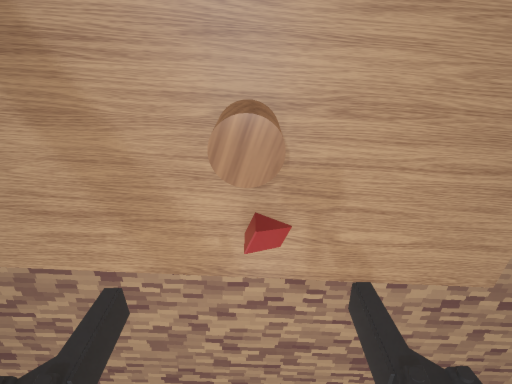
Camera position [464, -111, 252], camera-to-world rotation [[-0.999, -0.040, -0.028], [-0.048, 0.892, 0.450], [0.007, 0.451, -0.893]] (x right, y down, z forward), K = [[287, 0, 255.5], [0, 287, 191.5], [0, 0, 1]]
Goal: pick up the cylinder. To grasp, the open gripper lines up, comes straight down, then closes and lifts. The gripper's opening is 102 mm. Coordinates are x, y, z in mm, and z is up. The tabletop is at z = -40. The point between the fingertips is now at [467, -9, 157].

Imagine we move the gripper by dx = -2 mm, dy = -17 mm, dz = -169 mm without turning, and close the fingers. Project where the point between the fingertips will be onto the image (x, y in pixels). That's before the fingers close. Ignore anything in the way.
[248, 147]

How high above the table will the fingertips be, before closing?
27 mm

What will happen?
It's held firmly, and lifts cleanly.
